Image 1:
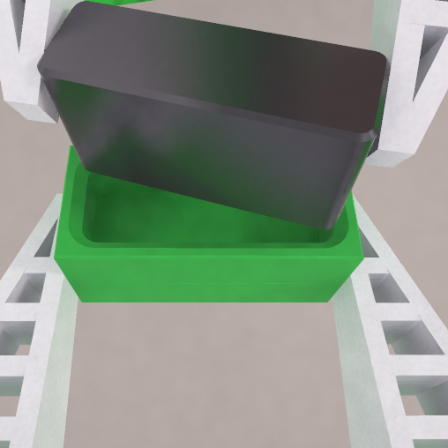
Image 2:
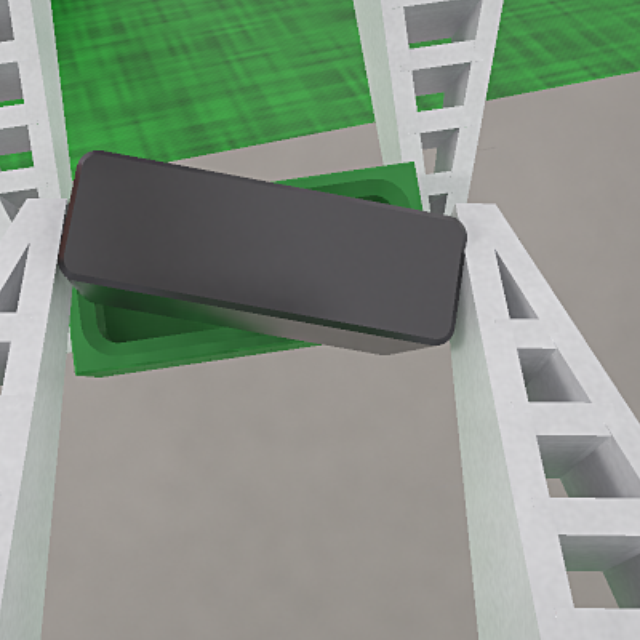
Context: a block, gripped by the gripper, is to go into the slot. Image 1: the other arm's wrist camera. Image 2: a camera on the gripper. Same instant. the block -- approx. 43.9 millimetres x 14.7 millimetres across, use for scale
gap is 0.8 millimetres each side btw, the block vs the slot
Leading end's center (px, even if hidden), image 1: (212, 165)
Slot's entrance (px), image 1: (208, 197)
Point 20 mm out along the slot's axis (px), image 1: (214, 124)
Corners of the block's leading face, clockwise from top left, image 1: (113, 111), (345, 162), (330, 230), (83, 168)
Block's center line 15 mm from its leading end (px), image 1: (210, 104)
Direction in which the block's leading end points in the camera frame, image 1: [0.06, 0.44, 0.89]
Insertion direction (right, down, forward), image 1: [-0.01, 0.45, 0.90]
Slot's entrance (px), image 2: (247, 266)
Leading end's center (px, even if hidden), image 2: (247, 276)
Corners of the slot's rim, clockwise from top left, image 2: (83, 234), (393, 189), (412, 299), (97, 345)
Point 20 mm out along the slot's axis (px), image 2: (251, 242)
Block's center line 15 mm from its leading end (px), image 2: (259, 258)
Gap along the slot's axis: 6.6 mm
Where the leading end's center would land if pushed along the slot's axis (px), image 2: (246, 282)
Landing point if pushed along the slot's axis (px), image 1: (210, 186)

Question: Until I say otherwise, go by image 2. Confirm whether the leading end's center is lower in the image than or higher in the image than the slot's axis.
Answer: Lower

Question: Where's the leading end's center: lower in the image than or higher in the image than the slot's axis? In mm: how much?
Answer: 2.4 mm lower

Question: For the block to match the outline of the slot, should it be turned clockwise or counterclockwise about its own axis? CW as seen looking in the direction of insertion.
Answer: Counterclockwise

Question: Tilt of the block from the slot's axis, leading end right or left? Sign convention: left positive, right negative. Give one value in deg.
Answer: 4

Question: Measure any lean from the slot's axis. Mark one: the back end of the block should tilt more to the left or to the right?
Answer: left

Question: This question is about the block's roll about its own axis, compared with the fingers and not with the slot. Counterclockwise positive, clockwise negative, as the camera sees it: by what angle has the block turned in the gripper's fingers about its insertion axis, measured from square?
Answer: -9°

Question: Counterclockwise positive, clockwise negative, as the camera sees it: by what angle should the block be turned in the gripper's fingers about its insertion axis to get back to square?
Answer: 9°

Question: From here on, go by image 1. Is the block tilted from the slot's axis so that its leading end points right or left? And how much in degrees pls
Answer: 4° right
